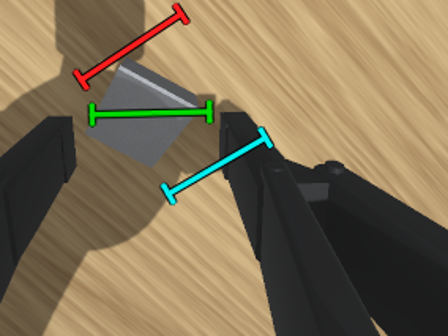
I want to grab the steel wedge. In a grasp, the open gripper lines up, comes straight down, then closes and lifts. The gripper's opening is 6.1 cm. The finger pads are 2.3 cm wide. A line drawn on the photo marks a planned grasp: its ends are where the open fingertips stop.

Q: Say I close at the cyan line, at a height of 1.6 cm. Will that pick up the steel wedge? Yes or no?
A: No
